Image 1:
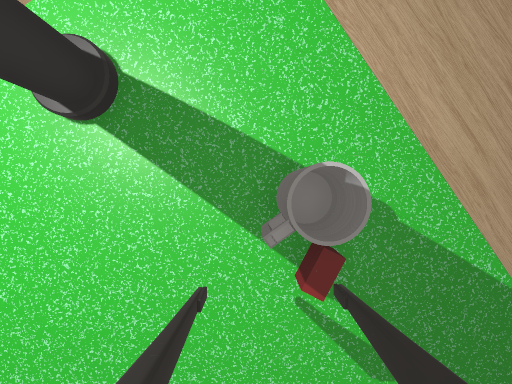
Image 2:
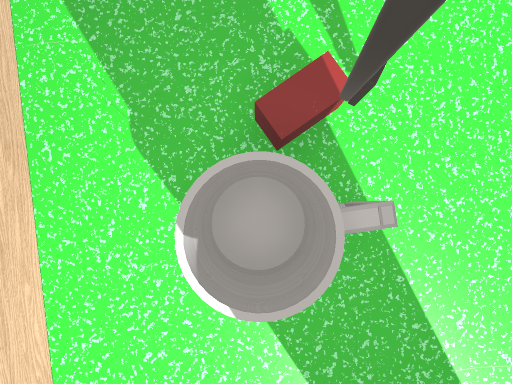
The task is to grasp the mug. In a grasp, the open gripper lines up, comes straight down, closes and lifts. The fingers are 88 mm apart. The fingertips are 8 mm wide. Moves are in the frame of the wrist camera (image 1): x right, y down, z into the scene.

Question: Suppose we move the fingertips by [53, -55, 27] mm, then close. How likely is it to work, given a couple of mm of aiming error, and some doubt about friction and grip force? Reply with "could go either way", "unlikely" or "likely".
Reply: could go either way
